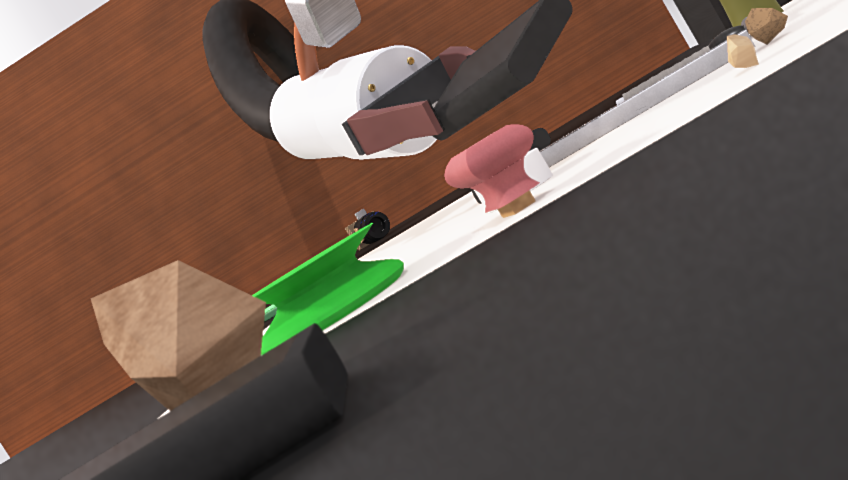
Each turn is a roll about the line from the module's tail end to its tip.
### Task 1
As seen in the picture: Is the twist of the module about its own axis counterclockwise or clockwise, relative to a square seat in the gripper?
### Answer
counterclockwise
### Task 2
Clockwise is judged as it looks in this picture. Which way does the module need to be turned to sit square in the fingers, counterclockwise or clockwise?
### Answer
clockwise
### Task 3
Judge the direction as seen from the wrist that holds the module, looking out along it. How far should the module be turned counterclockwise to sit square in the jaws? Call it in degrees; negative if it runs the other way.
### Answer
19
